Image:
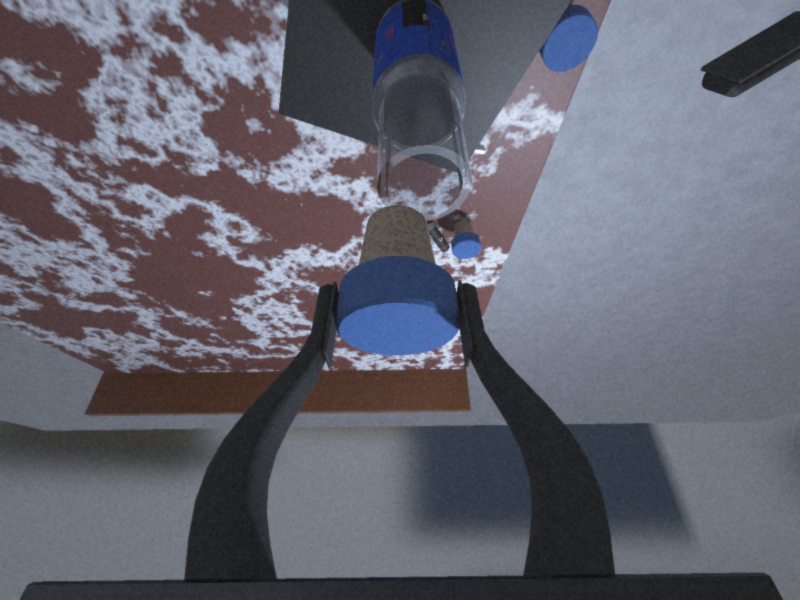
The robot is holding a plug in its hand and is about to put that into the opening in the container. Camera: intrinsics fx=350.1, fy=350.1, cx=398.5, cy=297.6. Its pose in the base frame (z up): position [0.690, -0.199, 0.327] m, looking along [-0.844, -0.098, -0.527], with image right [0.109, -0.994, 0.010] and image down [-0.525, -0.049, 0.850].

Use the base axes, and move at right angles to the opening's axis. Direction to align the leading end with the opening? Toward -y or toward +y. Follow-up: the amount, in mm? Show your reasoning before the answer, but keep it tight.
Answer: Move to the right ≈ 10.3 mm, along [0.16, -0.99, 0.00]
Move further from the camera ≈ -9.8 mm, along [-0.99, -0.16, 0.00]
y: 10.3 × -0.99 + -9.8 × -0.16 = -8.6 mm
Answer: -y, 8.6 mm
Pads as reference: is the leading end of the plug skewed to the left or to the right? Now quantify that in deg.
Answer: 0 deg
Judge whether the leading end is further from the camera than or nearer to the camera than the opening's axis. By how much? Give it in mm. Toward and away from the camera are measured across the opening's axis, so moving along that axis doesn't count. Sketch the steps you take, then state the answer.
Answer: Leading end at (397, 227), opening at (424, 187)
Gap along the axis ≈ 9.5 mm
Pushed straight in, it lands at (396, 209)
Its miss has a component of 20.6 px further from the camera
Scale that way ≈ 2.1 px/mm
Offset = 20.6 / 2.1 = 9.8 mm
Answer: further, 9.8 mm
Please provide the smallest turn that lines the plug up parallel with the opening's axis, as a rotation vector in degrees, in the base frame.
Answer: [0, 0, 0]
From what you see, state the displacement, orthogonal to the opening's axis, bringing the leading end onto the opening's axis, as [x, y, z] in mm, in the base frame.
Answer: [11.4, -8.5, 0.0]
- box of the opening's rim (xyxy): [385, 153, 462, 215]
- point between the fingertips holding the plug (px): (397, 290)
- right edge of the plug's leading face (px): (427, 226)
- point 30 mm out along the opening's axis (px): (428, 253)
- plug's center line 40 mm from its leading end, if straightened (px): (397, 325)
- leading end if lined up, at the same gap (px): (425, 206)
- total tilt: 0 deg
